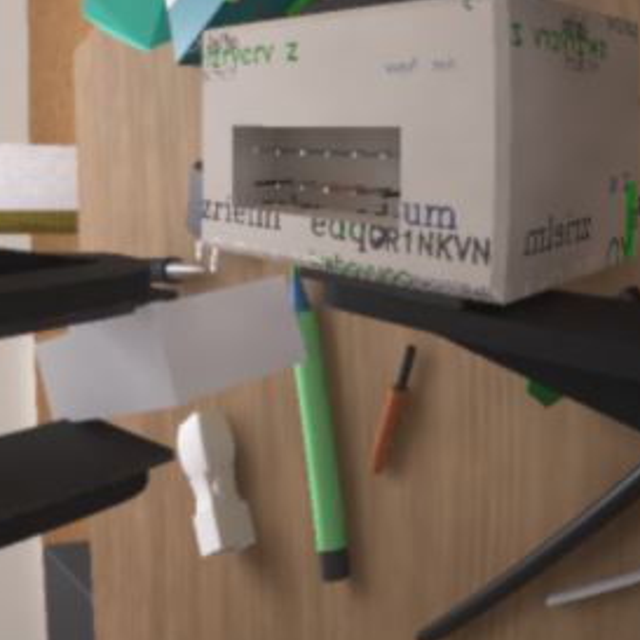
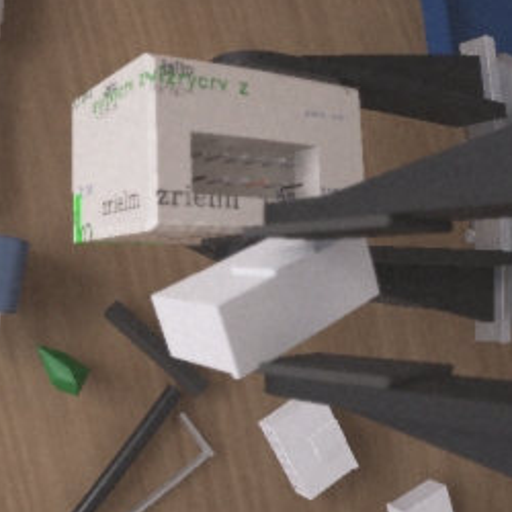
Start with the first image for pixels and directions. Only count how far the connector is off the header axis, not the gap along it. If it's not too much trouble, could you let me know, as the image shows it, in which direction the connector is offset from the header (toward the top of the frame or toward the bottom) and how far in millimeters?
Toward the bottom of the frame, 26.4 mm
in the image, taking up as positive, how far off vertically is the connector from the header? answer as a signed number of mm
-26.4 mm
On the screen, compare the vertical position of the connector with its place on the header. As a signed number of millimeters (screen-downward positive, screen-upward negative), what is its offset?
+26.4 mm
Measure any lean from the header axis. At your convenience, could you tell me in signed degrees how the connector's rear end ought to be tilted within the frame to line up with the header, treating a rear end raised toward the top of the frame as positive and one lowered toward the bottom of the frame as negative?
+3°
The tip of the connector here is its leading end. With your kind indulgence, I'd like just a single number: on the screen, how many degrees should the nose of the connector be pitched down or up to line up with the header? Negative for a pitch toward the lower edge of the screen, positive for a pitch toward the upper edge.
-3°
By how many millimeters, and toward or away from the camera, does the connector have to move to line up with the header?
20.1 mm toward the camera.
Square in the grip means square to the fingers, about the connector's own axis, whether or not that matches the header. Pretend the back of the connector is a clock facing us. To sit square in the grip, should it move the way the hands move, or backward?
It should move the way the hands move, 22°.
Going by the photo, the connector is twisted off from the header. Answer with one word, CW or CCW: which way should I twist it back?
CW
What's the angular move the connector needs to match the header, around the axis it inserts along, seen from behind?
22 degrees clockwise
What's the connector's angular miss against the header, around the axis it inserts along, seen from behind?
22 degrees counterclockwise
